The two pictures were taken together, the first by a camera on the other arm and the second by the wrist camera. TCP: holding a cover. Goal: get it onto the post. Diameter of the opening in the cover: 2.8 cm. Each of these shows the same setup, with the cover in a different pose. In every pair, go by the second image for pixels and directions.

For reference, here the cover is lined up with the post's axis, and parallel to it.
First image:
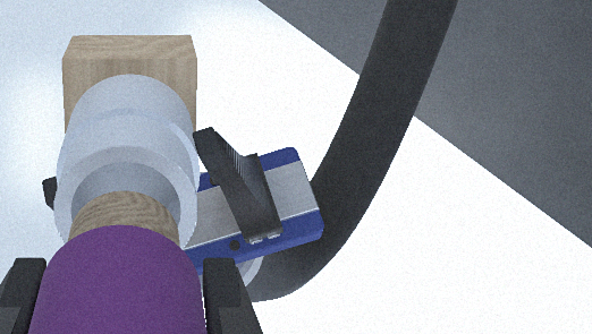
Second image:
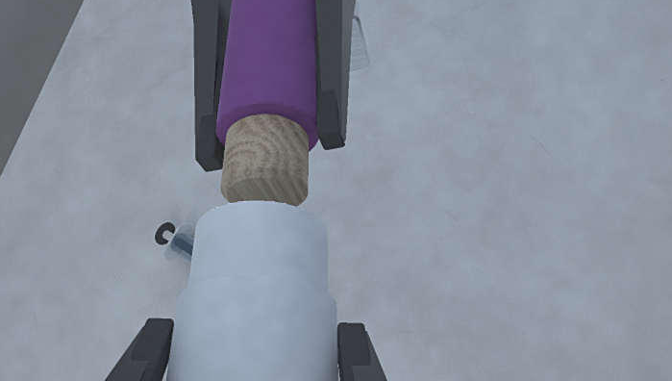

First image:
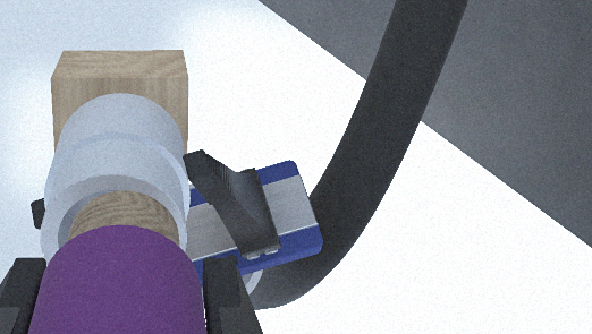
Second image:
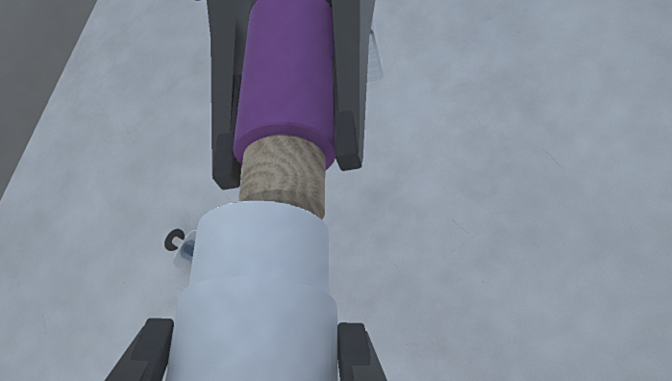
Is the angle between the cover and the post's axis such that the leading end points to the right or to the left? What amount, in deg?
0°
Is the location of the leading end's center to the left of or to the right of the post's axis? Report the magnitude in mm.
left, 4.7 mm
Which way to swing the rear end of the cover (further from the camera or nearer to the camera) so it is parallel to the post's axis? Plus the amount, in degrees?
nearer, 1°
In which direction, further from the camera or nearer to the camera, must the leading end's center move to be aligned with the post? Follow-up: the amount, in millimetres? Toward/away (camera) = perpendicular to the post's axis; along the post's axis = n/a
further, 3.9 mm
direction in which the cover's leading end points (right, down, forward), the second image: [0.03, -0.82, 0.57]

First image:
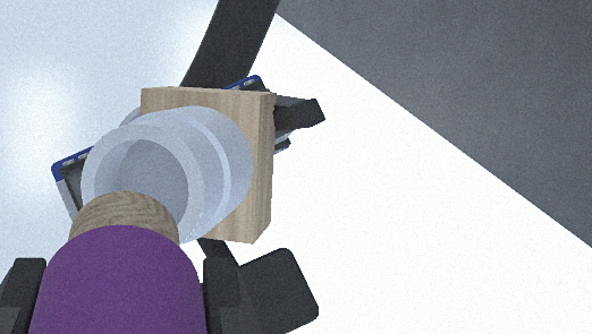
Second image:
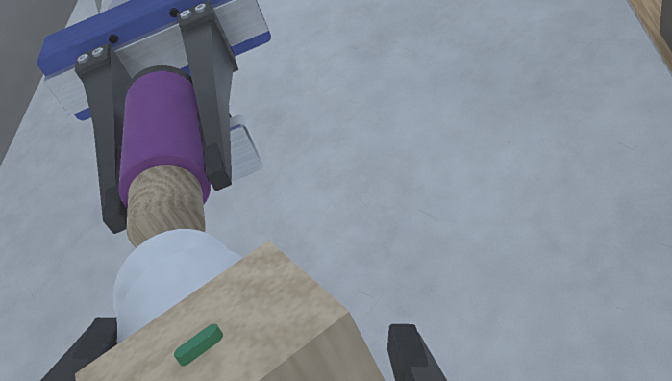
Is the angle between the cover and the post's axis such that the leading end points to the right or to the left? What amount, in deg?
left, 12°
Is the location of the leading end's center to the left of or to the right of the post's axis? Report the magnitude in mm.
right, 2.7 mm
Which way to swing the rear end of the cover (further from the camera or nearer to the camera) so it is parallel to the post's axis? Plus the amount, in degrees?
further, 24°
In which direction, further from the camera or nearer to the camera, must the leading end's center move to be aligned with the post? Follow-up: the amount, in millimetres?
further, 2.4 mm
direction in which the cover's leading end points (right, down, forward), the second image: [-0.43, -0.19, 0.88]

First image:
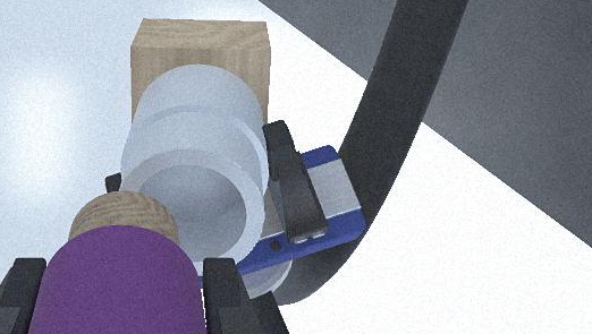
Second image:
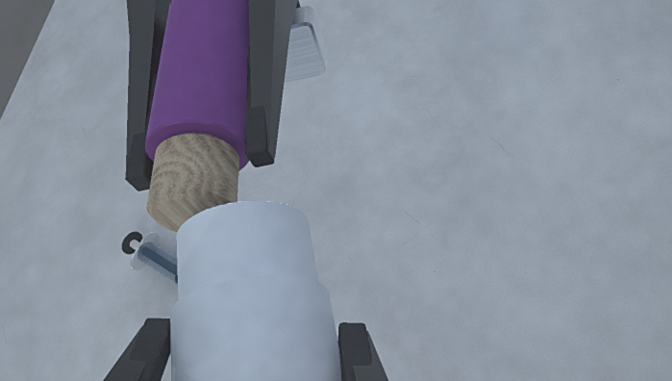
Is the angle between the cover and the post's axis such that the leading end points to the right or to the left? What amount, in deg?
left, 8°
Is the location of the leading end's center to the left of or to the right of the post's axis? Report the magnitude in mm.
right, 15.1 mm
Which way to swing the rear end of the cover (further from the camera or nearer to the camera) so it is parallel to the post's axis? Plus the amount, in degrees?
0°
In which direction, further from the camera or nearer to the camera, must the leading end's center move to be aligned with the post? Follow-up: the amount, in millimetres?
further, 5.2 mm
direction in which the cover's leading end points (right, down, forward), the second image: [-0.14, -0.83, 0.54]

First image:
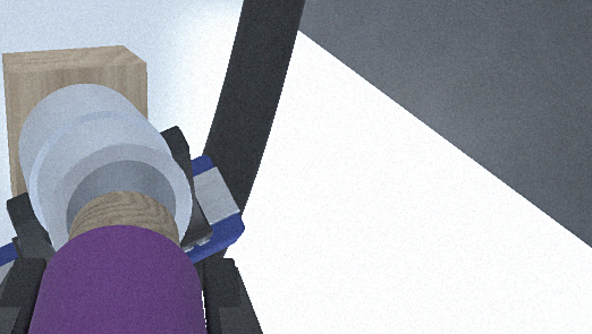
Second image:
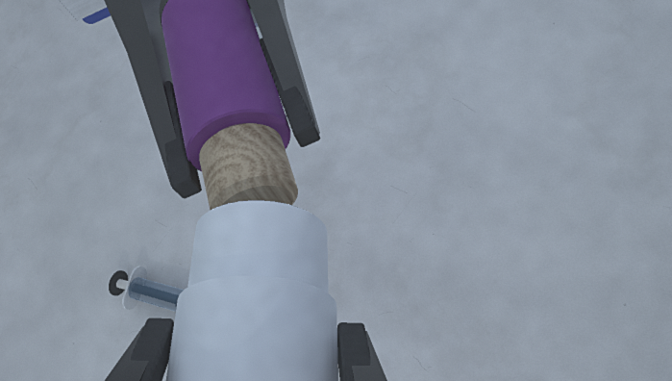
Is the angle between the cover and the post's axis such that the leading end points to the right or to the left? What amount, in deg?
right, 16°
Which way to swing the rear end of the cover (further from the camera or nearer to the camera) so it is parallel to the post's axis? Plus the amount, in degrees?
0°
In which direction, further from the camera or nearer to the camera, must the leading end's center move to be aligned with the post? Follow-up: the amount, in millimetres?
nearer, 2.1 mm
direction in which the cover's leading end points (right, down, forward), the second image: [0.02, -0.82, 0.58]
